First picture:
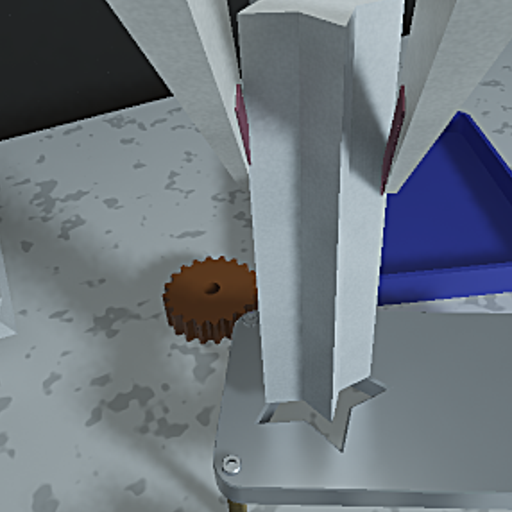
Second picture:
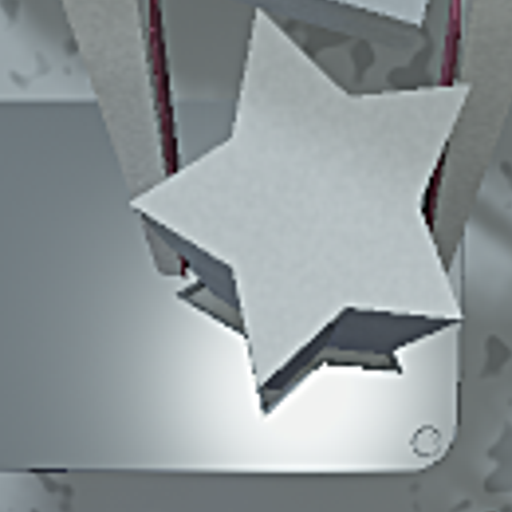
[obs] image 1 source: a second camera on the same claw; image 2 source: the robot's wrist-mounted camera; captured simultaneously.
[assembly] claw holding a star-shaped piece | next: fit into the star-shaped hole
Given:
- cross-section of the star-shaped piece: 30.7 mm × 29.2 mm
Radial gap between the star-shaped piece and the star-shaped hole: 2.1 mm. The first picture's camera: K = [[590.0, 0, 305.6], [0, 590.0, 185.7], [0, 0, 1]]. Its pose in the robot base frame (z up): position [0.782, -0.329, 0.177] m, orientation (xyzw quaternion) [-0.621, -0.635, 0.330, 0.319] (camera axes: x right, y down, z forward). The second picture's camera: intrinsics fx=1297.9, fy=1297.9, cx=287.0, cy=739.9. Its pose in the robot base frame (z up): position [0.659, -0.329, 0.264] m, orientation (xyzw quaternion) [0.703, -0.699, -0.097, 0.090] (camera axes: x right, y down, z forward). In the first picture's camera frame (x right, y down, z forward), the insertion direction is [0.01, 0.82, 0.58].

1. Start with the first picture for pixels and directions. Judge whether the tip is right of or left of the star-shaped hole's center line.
left
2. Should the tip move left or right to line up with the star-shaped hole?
right
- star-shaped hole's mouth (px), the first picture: (317, 385)
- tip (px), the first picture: (313, 374)
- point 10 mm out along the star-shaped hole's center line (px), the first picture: (318, 364)
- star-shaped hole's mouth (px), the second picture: (302, 295)
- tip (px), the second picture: (309, 295)
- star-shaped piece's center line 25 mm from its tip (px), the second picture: (310, 283)
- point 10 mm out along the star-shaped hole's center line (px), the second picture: (301, 291)
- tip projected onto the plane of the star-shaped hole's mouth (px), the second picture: (309, 297)
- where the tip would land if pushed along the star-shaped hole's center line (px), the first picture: (313, 384)
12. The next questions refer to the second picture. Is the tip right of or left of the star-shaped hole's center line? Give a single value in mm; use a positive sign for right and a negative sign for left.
1.2
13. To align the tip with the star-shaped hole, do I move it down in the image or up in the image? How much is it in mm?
0.3 mm up
